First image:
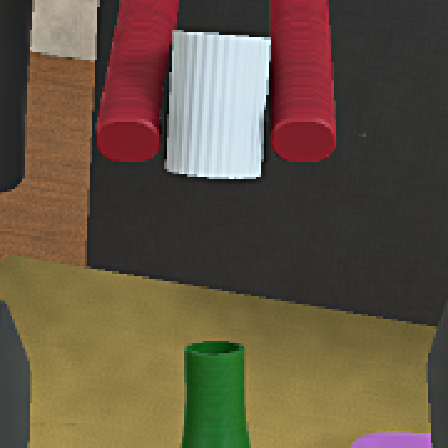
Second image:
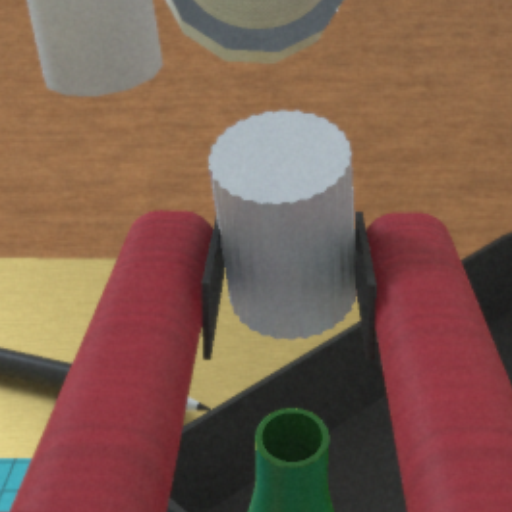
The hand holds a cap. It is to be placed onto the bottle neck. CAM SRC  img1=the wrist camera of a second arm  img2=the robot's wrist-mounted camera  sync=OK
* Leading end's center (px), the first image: (213, 171)
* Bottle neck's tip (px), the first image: (214, 347)
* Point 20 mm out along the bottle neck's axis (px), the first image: (213, 254)
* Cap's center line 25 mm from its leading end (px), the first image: (221, 47)
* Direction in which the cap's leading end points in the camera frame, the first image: [-0.08, 0.97, 0.22]
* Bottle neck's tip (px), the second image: (292, 436)
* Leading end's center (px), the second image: (293, 291)
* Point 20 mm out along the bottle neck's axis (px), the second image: (293, 363)
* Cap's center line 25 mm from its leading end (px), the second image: (281, 168)
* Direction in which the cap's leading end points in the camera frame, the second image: [0.06, 0.71, 0.70]
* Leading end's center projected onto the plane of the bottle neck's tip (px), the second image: (291, 436)
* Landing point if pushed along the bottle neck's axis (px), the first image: (215, 348)
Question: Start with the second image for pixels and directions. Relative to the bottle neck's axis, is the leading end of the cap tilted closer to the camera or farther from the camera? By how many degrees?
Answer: Farther, 0.2°
